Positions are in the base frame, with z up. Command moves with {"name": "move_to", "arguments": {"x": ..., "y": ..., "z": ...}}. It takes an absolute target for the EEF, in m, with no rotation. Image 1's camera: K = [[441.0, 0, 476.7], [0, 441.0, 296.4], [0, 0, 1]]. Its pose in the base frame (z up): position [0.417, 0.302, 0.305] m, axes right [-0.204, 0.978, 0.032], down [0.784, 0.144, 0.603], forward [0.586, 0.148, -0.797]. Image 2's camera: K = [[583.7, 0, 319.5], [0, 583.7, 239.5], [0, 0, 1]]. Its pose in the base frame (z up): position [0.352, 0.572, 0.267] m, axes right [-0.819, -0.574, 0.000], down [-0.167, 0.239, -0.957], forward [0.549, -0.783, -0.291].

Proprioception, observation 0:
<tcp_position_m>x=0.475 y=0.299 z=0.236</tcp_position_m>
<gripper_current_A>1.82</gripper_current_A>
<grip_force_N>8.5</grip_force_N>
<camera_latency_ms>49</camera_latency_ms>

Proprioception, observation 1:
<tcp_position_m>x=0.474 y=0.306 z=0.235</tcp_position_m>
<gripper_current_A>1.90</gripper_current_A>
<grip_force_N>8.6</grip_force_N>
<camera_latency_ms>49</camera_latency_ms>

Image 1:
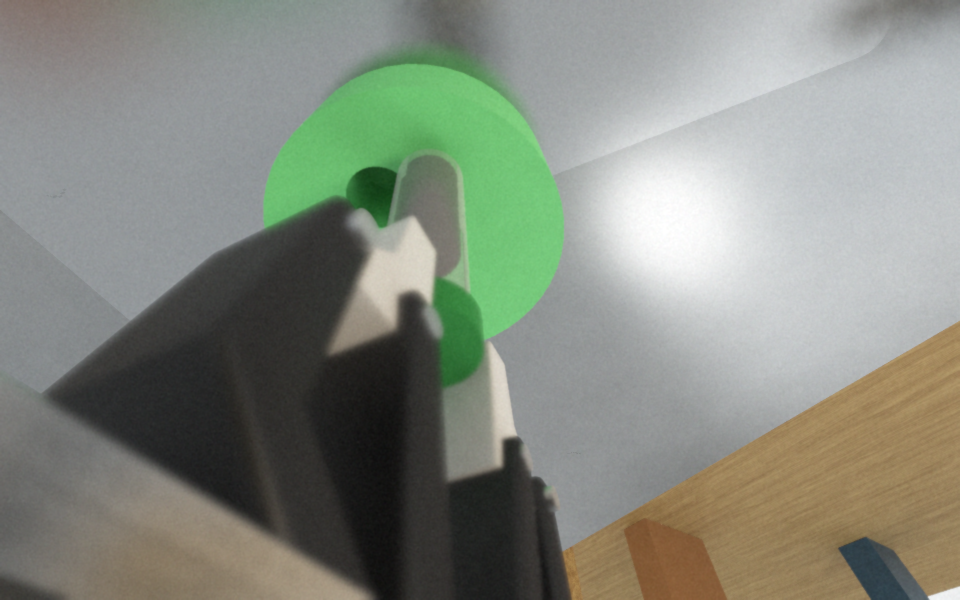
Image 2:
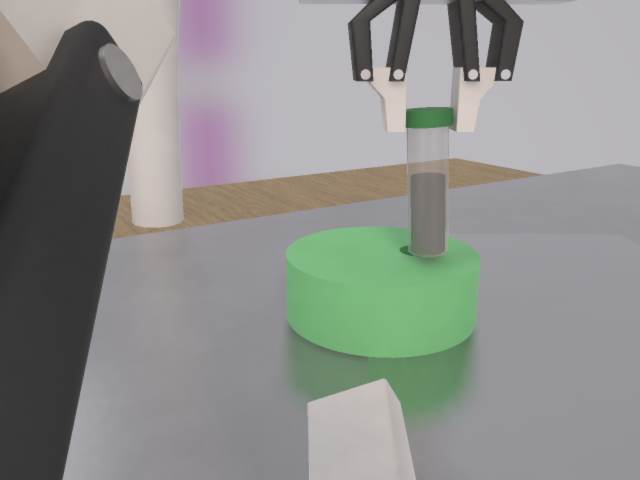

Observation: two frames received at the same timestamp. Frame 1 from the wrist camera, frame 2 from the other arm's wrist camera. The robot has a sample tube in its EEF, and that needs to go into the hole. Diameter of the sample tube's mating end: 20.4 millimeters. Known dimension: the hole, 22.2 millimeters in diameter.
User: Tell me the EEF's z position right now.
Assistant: 0.235 m
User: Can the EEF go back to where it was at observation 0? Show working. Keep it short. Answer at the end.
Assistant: Now at x=0.474 y=0.306 z=0.235
Move by x=0.001 y=-0.007 z=0.001
x: 0.474 + 0.001 = 0.475
y: 0.306 - 0.007 = 0.299
z: 0.235 + 0.001 = 0.236
Answer: {"name": "move_to", "arguments": {"x": 0.475, "y": 0.299, "z": 0.236}}
